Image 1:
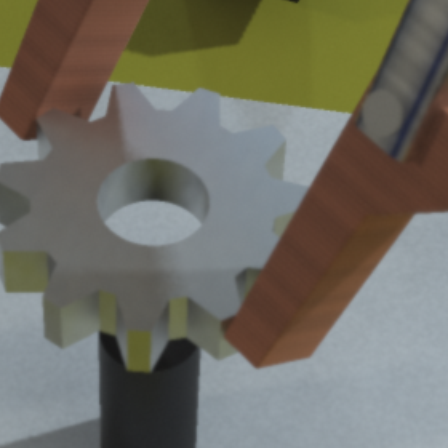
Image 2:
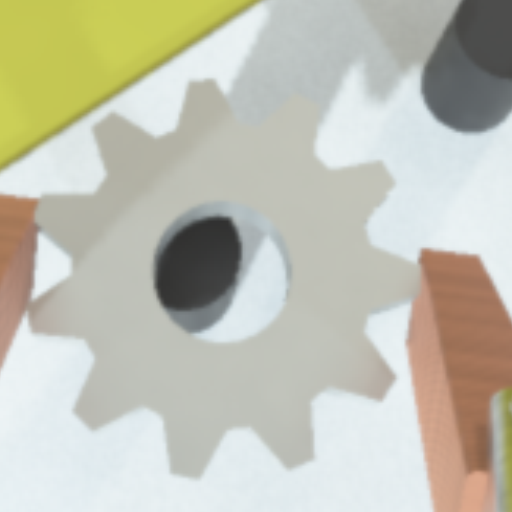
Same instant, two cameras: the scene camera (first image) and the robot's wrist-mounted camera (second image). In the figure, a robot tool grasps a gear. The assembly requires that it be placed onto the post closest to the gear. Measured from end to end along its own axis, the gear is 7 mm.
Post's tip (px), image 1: (150, 329)
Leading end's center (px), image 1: (152, 243)
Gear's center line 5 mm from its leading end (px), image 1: (153, 214)
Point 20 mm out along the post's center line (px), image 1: (151, 218)
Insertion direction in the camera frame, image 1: [-0.07, 0.58, 0.81]
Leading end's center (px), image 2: (220, 281)
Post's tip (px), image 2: (183, 251)
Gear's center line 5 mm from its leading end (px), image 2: (221, 274)
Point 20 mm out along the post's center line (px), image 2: (180, 215)
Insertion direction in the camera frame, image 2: [0.01, 0.33, 0.94]
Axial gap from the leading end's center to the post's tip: 8.8 mm
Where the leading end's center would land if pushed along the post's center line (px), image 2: (219, 293)
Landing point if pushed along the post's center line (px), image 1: (152, 290)
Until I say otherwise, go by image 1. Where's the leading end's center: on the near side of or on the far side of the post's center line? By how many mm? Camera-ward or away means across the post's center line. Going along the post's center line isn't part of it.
5.4 mm to the far side
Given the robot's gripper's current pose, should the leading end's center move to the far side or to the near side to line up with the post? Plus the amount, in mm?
5.4 mm to the near side
